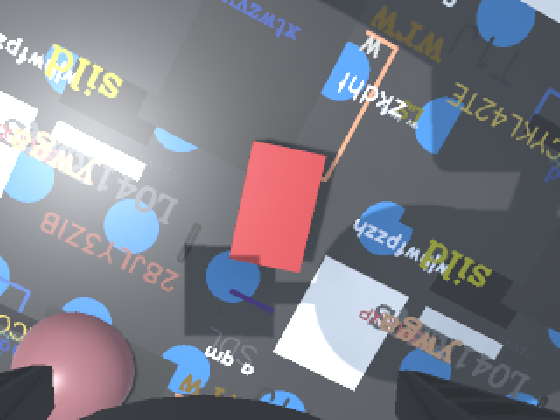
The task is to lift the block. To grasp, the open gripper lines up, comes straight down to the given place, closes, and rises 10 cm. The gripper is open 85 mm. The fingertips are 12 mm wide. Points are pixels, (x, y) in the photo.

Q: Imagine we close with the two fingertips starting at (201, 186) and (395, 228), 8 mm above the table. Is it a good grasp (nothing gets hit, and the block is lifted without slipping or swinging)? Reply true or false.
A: true
